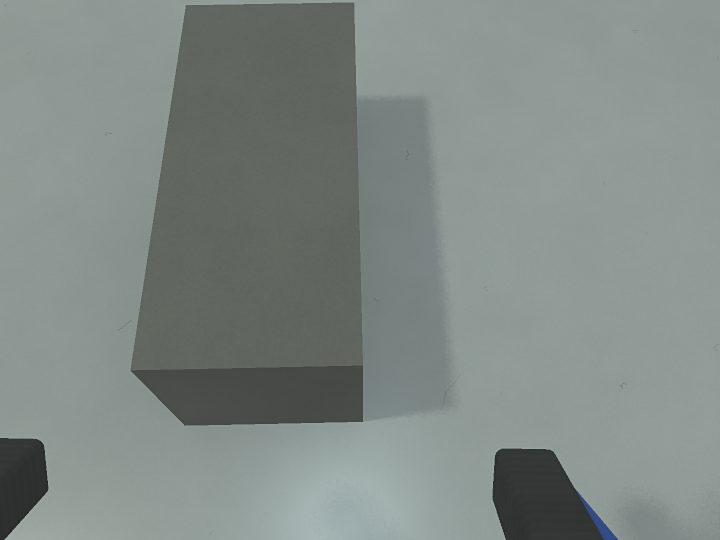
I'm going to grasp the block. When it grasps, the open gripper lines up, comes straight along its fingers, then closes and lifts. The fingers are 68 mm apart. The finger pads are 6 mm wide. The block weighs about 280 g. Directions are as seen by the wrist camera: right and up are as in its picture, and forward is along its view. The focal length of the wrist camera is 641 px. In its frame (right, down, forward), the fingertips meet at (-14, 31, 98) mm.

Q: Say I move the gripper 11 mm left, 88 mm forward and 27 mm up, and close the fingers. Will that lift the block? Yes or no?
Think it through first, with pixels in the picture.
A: Open fingertips: (157, 280) and (390, 284)
Their height above the table: 22 mm
Way in: clear.
The fingers overlap it by 39 mm from their tips.
Width at the pads: 52 mm
Once gripped, the pads press on it head-on.
Weight: about 280 g
Center of mass: (271, 207)
The pads can hold that.
Answer: Yes
